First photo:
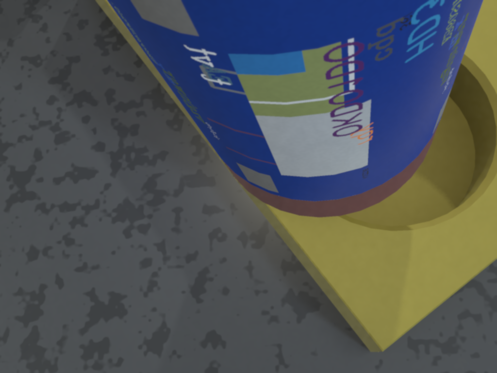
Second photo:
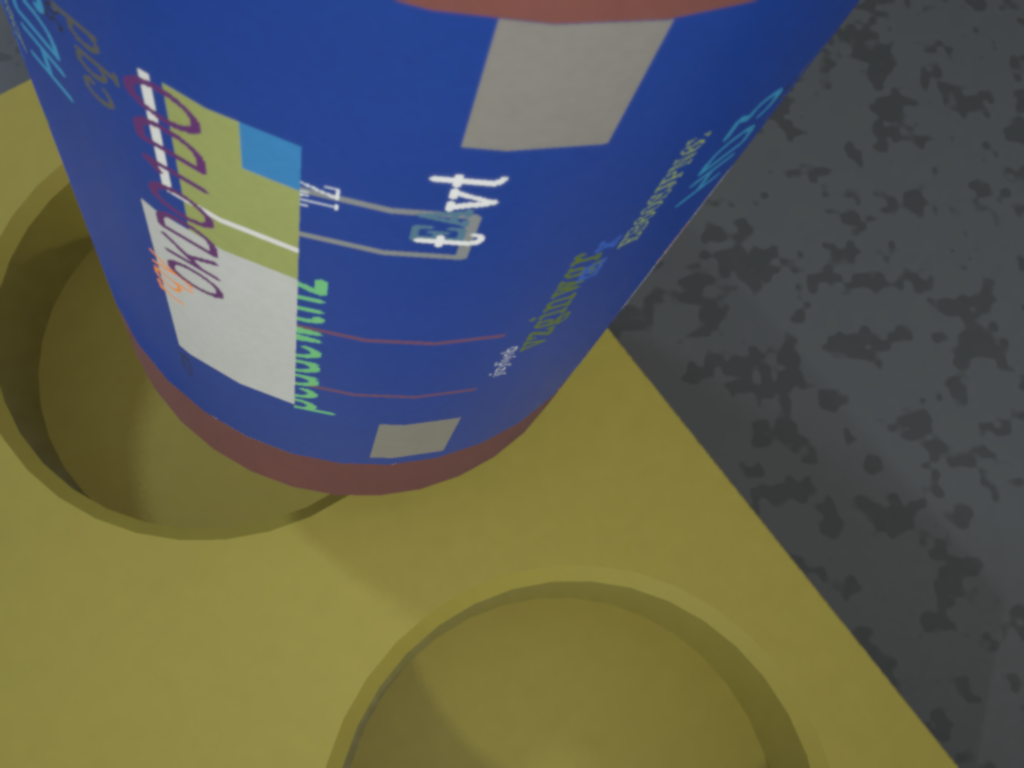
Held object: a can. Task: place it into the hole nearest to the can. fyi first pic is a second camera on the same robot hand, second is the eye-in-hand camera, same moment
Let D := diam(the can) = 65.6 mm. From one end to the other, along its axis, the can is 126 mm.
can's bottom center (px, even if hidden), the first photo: [322, 113]
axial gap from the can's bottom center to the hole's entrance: 10 mm
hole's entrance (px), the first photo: [389, 122]
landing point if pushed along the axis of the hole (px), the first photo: [320, 128]
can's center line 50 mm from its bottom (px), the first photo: [306, 12]
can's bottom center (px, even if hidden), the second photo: [360, 277]
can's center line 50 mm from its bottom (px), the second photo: [393, 72]
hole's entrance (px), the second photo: [218, 308]
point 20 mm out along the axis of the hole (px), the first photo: [402, 91]
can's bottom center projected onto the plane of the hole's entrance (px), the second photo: [364, 305]
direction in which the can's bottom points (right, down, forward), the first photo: [0.20, 0.30, 0.93]
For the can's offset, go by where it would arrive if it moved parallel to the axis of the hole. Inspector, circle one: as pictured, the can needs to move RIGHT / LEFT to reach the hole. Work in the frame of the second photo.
Left
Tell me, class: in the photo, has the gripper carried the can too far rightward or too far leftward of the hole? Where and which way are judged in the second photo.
It has carried it too far rightward.
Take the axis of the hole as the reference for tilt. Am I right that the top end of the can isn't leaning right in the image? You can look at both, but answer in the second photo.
No
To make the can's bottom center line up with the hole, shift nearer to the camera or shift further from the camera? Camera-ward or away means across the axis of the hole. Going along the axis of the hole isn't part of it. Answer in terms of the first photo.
further
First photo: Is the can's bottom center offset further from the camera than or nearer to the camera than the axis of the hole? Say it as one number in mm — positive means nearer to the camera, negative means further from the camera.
8
